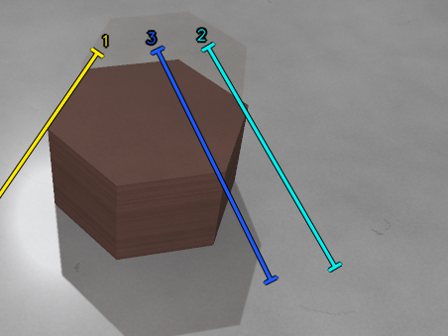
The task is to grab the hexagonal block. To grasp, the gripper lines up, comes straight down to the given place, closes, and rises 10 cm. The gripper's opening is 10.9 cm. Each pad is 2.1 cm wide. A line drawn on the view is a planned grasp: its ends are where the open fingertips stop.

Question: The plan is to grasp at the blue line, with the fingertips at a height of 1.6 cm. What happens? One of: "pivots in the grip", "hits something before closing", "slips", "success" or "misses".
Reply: success
